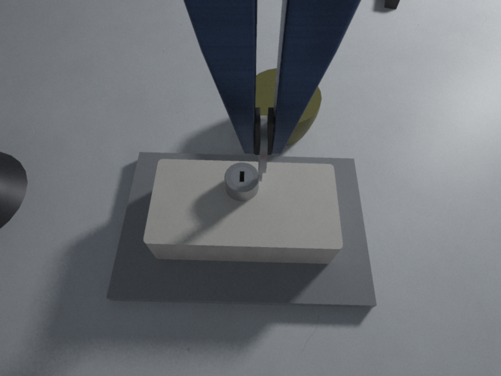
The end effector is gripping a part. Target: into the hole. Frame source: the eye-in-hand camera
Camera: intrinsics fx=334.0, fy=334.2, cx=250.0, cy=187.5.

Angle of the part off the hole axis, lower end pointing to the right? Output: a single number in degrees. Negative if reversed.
0
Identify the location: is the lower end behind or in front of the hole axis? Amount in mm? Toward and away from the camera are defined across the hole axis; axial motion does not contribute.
In front, 1.4 mm
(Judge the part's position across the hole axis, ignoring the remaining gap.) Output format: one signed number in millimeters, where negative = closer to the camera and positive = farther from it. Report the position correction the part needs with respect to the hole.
1.4
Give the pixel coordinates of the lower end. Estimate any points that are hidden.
(259, 179)
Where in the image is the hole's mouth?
(241, 176)
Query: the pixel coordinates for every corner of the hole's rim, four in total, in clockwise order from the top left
(239, 171), (244, 171), (244, 182), (239, 181)
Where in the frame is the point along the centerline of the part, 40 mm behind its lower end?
(263, 133)
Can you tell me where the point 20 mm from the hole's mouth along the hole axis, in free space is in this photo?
(241, 155)
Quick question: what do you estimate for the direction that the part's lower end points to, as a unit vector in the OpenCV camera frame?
[-0.02, 0.47, 0.88]
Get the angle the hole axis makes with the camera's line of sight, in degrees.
31°
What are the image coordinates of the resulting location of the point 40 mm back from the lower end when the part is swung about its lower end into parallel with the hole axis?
(263, 132)
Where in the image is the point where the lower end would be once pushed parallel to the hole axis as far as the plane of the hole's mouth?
(259, 179)
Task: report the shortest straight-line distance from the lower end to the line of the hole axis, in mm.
9.7 mm
